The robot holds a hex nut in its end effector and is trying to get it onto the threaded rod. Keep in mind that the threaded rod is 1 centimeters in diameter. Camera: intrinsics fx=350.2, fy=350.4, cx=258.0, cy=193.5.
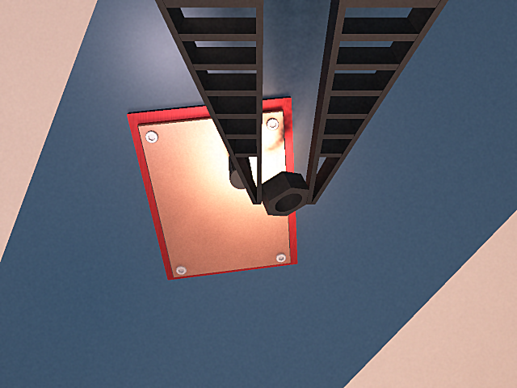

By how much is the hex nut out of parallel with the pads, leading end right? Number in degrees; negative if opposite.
-19.3
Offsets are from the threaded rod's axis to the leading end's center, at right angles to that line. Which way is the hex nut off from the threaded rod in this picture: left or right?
right
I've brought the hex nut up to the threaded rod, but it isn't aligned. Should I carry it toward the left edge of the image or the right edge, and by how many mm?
The left edge, 14.3 mm
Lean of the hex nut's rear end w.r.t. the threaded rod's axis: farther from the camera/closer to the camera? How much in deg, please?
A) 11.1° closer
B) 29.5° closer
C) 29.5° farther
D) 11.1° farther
C
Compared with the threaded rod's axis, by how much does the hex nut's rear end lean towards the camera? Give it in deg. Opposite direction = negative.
-29.5
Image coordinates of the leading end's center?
(280, 185)
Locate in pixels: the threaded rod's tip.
(241, 179)
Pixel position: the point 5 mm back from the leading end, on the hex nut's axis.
(285, 195)
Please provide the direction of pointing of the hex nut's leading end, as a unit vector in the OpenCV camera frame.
[-0.33, -0.76, 0.56]
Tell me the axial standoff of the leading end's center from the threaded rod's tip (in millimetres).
9.6
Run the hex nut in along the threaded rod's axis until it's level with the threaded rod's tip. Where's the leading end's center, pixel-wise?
(276, 176)
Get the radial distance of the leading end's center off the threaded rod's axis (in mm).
14.6
